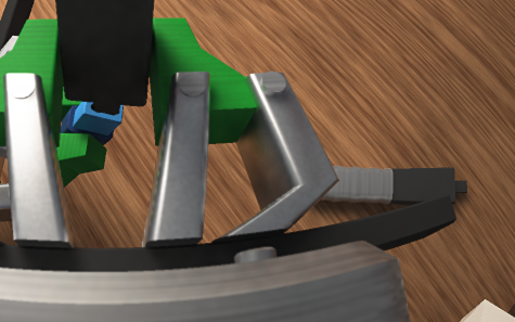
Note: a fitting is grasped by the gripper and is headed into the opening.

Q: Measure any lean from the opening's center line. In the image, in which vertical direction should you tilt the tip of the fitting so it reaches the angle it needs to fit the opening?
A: Up
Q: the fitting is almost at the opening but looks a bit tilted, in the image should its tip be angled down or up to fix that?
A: its tip should be angled up.
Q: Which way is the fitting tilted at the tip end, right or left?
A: Right
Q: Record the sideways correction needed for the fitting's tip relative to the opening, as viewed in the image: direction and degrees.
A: Left, 18°
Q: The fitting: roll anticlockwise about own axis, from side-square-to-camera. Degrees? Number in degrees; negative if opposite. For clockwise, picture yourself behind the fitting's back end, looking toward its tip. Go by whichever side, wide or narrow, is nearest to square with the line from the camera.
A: -7
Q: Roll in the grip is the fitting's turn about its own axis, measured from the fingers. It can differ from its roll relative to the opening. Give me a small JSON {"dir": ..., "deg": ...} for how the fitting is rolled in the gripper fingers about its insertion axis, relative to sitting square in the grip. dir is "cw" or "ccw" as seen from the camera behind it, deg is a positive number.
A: {"dir": "cw", "deg": 7}
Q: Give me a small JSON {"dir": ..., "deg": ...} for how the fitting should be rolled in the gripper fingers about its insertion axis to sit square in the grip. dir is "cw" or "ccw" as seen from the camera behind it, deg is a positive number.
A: {"dir": "ccw", "deg": 7}
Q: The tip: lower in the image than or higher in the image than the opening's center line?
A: lower
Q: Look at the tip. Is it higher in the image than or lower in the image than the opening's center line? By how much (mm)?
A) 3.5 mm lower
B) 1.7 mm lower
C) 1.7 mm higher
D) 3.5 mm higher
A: A
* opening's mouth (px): [104, 109]
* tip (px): [107, 111]
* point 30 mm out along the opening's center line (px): [147, 61]
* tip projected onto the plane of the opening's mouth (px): [98, 120]
